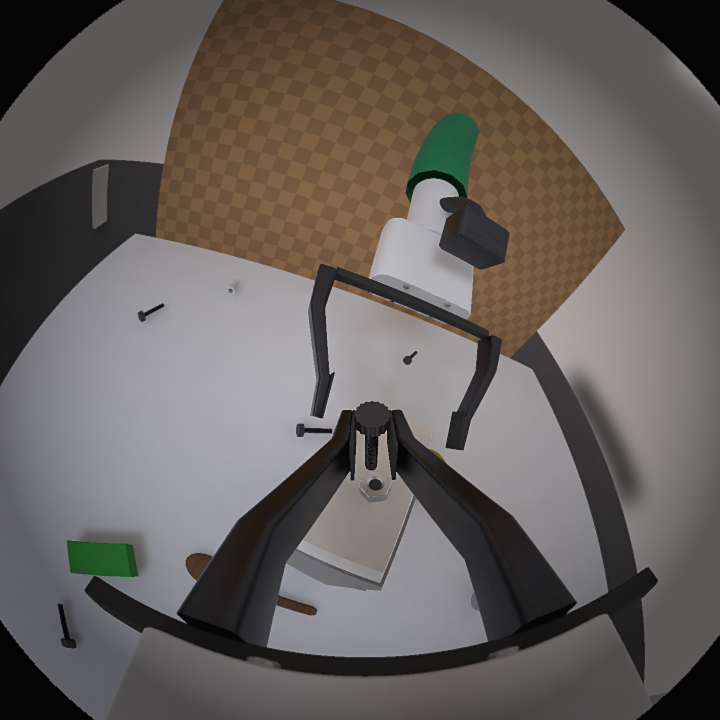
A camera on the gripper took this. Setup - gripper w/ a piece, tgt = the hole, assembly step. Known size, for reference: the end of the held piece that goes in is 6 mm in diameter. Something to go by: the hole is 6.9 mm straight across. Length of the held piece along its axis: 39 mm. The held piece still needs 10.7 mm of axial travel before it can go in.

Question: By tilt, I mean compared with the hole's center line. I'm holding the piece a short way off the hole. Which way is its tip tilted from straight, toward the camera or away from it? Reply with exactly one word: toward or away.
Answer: away

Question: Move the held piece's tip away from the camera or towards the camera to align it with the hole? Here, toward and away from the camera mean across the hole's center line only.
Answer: Towards

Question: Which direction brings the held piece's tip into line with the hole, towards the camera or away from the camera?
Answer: Towards

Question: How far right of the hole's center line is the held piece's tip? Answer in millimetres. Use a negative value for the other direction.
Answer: -2.5

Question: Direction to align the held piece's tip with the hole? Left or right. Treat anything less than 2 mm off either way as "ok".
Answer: Right
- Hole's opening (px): (375, 483)
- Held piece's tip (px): (371, 465)
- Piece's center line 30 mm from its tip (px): (372, 427)
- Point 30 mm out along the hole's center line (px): (377, 448)
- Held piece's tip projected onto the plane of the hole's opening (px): (370, 477)
